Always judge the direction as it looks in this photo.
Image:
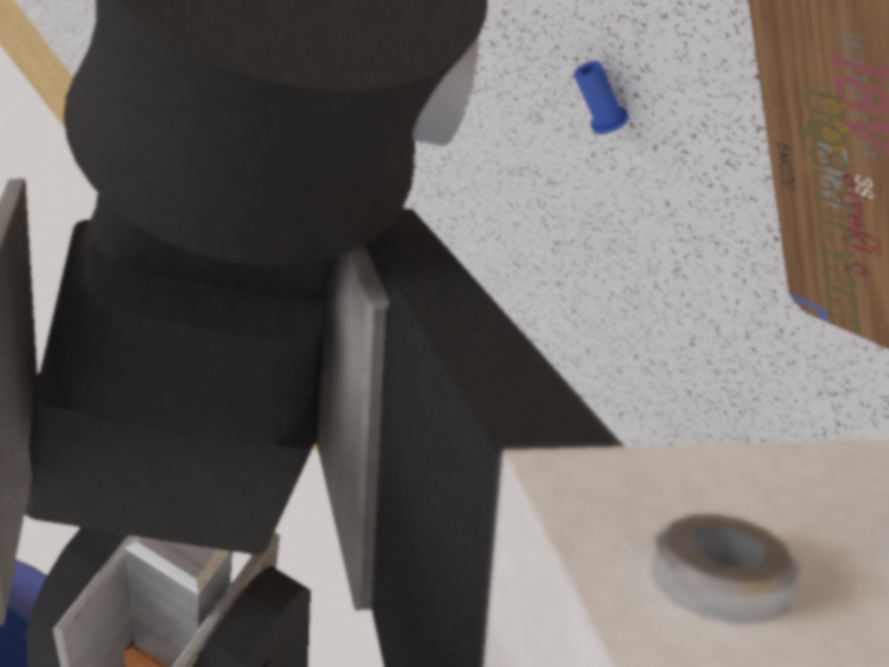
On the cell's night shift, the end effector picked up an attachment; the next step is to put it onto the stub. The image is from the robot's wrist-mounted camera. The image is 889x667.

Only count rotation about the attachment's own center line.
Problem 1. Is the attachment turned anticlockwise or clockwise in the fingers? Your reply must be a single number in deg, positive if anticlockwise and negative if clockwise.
-7.6
